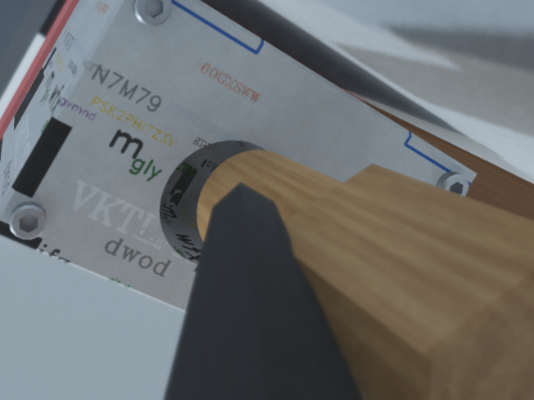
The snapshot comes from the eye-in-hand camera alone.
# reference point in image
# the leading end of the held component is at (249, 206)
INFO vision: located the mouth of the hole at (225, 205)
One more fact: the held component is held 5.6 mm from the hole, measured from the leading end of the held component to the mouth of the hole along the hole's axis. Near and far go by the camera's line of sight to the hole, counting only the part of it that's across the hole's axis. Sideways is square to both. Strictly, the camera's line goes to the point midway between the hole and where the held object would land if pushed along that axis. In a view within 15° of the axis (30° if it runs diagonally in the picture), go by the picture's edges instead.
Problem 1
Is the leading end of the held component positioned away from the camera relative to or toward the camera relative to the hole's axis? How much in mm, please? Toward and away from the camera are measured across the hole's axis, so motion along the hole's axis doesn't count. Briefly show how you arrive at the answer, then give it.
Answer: Tip at (249, 206), hole at (225, 205)
Gap along the axis ≈ 5.6 mm
Pushed straight in, it lands at (238, 194)
Its miss has a component of 0.1 px toward the camera
Scale that way ≈ 4.41 px/mm
Offset = 0.1 / 4.41 = 0.0 mm
Answer: 0.0 mm
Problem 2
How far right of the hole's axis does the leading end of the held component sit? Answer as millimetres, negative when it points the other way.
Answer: +3.3
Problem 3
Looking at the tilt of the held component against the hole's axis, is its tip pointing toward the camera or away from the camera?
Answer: Away
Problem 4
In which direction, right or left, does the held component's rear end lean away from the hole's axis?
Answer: Right
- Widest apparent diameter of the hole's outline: 136 px
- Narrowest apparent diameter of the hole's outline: 118 px
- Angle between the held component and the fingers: 32 deg
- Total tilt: 7 deg
